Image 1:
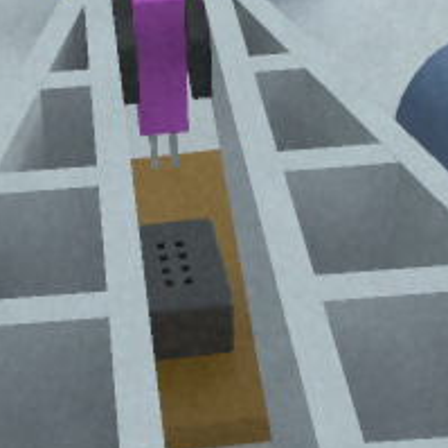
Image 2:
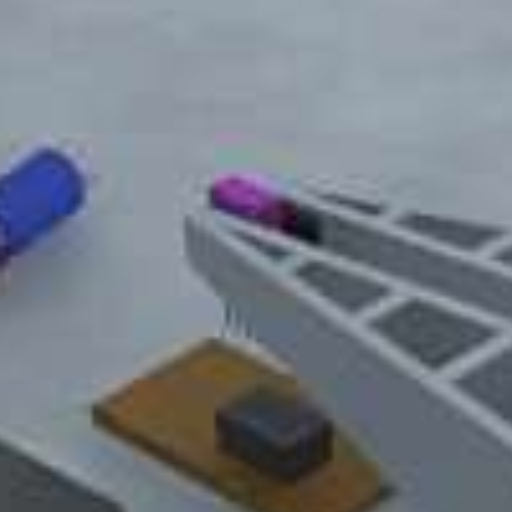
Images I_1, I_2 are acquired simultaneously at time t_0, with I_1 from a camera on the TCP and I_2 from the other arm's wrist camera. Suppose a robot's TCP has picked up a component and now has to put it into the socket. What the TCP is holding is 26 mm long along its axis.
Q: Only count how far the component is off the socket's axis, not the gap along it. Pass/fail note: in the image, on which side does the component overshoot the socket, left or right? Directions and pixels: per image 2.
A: Left
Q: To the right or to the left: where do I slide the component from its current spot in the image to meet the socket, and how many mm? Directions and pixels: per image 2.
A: To the right, 4 mm
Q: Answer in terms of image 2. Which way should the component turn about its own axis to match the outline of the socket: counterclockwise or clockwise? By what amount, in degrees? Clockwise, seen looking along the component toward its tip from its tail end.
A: Counterclockwise, 3.3 deg
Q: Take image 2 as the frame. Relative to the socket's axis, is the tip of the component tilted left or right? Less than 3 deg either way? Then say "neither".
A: neither
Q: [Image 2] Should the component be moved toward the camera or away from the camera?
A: toward the camera
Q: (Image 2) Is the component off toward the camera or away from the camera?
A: away from the camera
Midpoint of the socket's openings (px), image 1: (174, 262)
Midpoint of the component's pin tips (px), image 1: (162, 149)
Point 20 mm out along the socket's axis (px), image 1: (168, 139)
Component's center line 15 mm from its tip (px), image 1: (158, 51)
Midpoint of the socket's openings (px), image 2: (273, 414)
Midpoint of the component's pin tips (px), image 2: (249, 331)
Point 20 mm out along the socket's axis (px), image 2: (272, 314)
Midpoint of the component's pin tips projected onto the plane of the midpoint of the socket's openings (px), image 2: (250, 402)
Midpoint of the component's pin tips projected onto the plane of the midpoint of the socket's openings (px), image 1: (167, 236)
